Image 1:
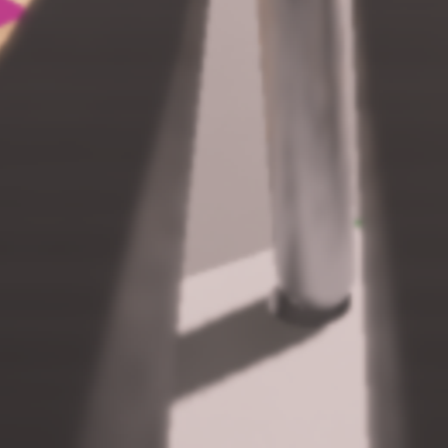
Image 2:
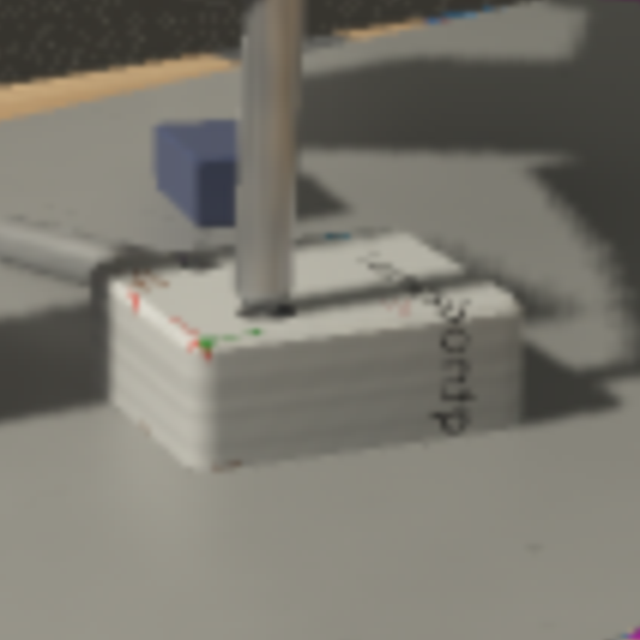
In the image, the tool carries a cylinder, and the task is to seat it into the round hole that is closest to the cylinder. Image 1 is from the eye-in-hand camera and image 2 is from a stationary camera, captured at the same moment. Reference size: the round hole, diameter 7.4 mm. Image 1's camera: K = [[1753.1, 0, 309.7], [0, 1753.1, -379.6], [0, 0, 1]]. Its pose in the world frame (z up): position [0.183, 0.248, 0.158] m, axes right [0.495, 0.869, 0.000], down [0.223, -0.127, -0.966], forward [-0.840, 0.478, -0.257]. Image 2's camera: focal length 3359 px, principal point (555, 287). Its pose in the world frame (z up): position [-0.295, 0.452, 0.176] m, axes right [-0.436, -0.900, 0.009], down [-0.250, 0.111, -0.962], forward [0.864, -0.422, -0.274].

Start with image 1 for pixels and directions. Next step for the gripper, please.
Tilt the cylinder's back end 3° right, pivoting on its tip. Shift the cylinder 0.7 mm left. Then push it straight in.
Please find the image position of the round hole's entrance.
(309, 300)
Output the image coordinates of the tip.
(318, 301)
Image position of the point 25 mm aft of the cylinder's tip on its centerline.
(301, 40)
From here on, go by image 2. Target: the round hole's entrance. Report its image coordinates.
(267, 312)
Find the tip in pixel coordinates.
(261, 309)
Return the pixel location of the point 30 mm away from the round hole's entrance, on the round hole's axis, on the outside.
(263, 69)
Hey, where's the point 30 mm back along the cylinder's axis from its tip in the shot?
(272, 67)
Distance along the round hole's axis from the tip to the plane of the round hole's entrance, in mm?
0.2 mm
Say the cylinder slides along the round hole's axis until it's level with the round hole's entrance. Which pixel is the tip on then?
(261, 310)
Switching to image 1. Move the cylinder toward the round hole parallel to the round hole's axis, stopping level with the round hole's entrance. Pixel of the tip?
(318, 303)
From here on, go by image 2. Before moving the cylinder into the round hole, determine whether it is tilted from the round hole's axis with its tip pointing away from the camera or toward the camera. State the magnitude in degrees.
away, 1°
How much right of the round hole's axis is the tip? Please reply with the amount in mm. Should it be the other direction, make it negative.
-0.7
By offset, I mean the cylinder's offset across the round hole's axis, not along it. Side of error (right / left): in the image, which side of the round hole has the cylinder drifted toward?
Left
